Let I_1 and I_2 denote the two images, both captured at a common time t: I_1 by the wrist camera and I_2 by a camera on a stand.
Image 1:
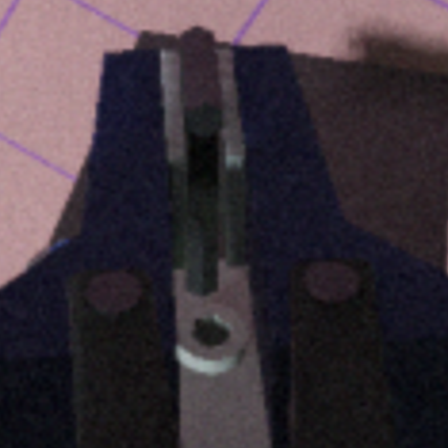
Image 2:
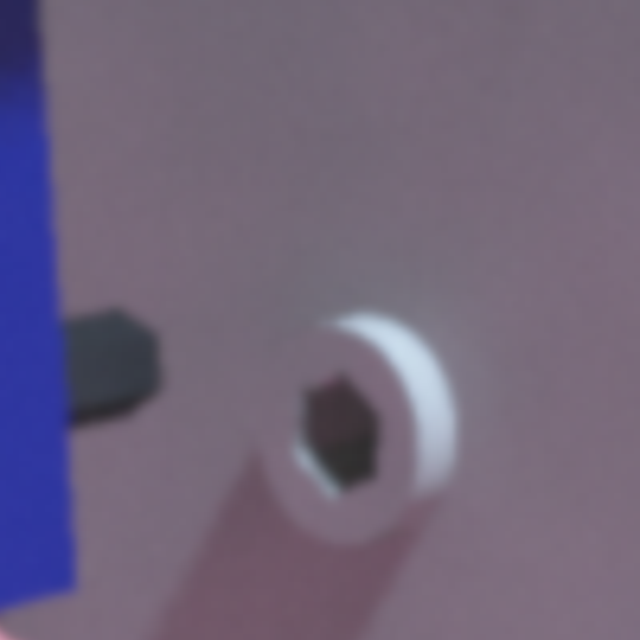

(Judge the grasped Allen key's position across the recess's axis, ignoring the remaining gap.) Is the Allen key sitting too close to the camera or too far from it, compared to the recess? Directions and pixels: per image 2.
Too close
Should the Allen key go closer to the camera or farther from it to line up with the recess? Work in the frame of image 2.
Farther
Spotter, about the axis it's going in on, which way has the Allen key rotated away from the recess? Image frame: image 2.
Counterclockwise
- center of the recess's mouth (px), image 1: [211, 331]
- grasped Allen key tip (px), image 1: [201, 285]
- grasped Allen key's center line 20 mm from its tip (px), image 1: [199, 141]
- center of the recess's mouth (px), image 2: [337, 434]
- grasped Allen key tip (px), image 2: [130, 361]
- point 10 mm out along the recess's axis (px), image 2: [151, 476]
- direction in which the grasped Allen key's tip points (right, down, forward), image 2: [0.49, -0.05, 0.87]
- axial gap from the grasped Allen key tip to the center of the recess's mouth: 12 mm
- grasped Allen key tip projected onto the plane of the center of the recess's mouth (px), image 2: [355, 314]
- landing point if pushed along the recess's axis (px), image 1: [199, 363]
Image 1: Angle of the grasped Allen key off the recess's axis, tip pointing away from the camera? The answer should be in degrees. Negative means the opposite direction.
-0.5
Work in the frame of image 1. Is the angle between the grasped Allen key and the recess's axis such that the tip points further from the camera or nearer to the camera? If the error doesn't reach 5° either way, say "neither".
neither
